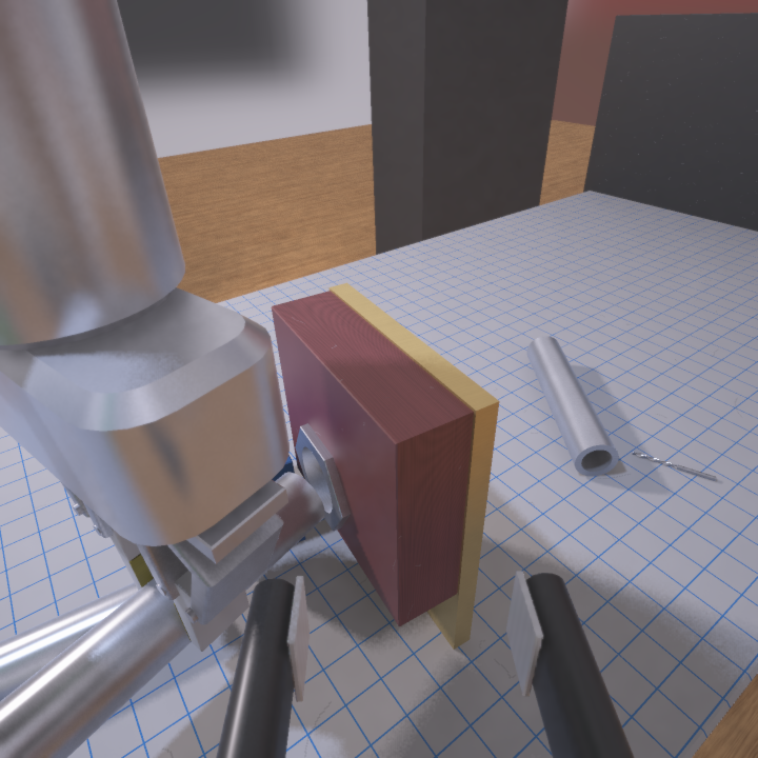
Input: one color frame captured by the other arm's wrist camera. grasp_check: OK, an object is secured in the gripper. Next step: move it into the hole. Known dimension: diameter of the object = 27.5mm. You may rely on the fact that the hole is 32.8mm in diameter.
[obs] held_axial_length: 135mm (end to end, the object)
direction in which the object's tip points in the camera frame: [0.61, -0.47, 0.63]
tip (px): (303, 496)
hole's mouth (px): (316, 479)
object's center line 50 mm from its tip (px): (215, 572)
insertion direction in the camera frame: [0.87, -0.31, 0.39]
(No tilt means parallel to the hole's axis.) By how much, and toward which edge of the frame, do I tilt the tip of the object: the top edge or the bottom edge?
16° toward the bottom edge
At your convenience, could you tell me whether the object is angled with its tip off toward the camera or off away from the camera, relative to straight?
Away
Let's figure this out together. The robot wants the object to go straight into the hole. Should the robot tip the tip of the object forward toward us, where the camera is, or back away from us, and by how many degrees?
Forward toward us, 15 degrees.
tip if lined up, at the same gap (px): (300, 486)
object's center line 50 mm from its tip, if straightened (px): (194, 542)
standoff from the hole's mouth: 8.4 mm
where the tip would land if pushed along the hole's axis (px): (319, 489)
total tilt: 22°
